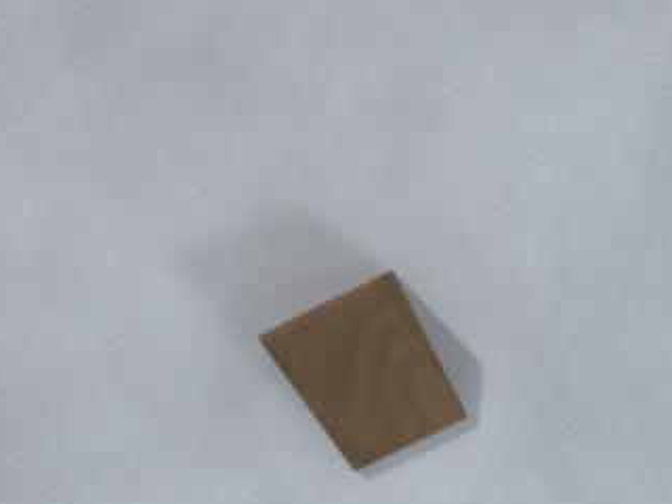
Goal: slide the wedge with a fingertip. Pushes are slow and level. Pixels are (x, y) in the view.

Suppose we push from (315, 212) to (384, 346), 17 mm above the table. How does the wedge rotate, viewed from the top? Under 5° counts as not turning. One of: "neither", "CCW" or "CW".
CW
